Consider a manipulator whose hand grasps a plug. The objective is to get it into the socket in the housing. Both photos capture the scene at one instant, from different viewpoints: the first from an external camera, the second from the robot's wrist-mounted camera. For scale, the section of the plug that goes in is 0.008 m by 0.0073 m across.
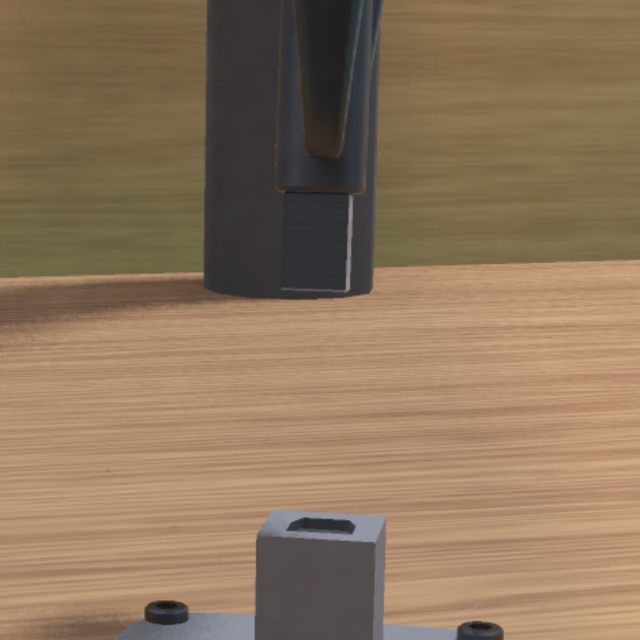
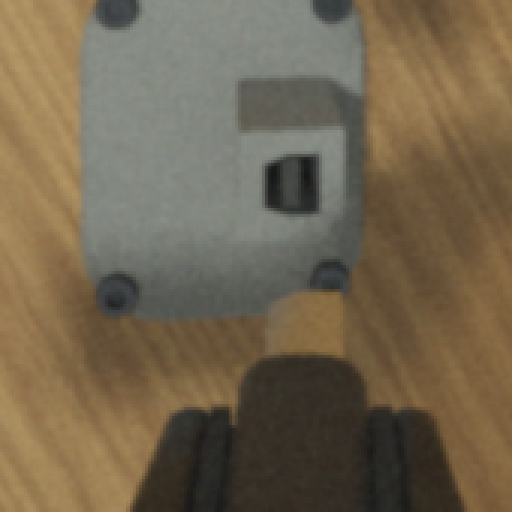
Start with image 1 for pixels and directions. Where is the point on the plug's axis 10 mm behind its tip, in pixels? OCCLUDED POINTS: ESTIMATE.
x=319, y=209

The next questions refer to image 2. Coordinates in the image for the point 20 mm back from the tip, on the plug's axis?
x=300, y=478

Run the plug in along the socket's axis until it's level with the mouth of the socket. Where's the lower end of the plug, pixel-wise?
x=285, y=196

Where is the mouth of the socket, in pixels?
x=292, y=184

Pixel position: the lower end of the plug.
x=305, y=329

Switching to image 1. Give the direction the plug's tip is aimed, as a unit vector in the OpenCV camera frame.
[-0.03, 1.00, 0.06]

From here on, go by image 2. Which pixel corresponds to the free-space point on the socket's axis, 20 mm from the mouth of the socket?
x=306, y=264

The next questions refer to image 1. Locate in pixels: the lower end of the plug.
x=316, y=290

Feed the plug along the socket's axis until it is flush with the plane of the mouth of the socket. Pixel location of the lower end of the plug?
x=311, y=523

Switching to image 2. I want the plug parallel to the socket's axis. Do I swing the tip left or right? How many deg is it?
left, 6.5°

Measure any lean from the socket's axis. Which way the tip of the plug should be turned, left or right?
It should be turned to the left.

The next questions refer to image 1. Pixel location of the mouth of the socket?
x=322, y=525

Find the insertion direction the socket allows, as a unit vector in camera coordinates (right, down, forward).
[0.00, 0.98, 0.18]

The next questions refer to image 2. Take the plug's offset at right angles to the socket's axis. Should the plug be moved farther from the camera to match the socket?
No

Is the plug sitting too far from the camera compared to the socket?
Yes

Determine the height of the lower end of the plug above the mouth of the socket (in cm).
2.95 cm

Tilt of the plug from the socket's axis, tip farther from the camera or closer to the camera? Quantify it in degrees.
farther, 1.2°

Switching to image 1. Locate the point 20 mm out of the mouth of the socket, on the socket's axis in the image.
x=326, y=368

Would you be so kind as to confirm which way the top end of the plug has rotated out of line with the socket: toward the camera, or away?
Away

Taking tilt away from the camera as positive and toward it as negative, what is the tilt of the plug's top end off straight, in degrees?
+6.5°
